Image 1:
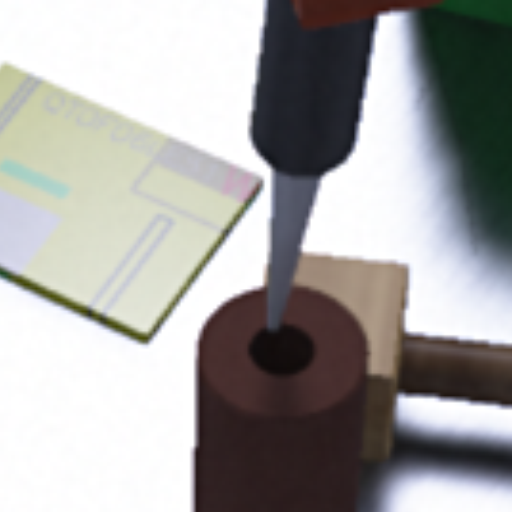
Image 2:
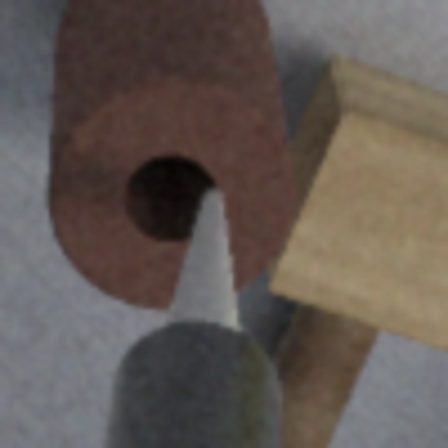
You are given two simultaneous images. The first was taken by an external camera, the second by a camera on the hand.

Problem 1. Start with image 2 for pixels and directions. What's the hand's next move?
Tilt the grasped dispenser's tail end 4 degrees right and 2 degrees to the near side, pivoting on its leading end. Move the grasped dispenser 3 mm left. Then push it straight in.
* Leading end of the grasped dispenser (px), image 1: [273, 325]
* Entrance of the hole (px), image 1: [281, 349]
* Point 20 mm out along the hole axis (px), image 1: [289, 209]
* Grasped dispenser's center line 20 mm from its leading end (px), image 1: [293, 194]
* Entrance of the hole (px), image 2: [170, 198]
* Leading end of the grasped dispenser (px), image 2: [213, 197]
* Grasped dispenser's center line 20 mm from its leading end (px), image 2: [201, 331]
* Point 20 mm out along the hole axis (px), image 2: [177, 319]
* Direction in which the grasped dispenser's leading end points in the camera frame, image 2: [0.10, -0.49, 0.87]
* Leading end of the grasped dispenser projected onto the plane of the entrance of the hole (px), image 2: [213, 196]
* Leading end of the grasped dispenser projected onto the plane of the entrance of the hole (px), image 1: [273, 326]
